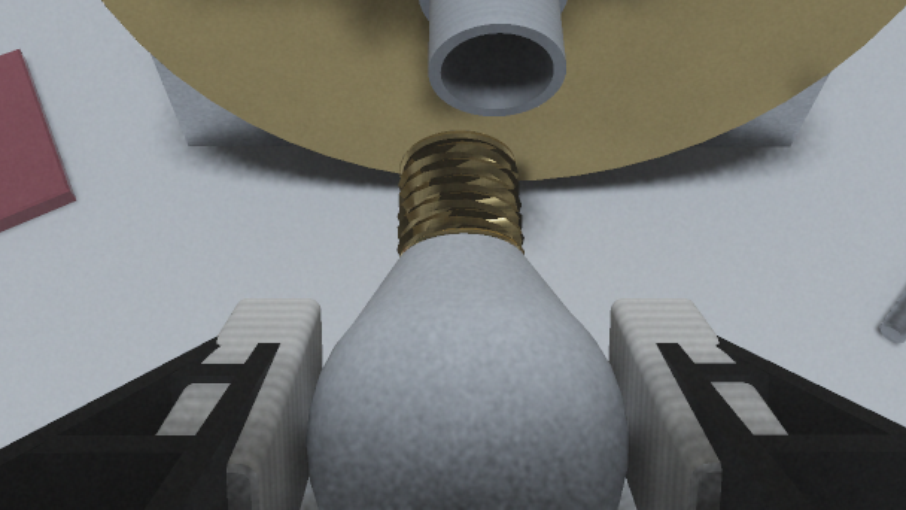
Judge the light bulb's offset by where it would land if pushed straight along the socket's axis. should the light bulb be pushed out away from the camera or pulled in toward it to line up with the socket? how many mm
pushed out away from the camera, 0.9 mm
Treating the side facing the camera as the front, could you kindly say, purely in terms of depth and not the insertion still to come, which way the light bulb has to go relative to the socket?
Toward the back
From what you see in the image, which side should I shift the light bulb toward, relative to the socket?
The right
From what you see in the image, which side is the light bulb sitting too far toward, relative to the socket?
The left
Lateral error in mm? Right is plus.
-6.2 mm
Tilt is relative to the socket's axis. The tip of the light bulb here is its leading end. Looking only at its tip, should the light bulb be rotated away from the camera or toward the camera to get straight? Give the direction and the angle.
Toward the camera, 2°
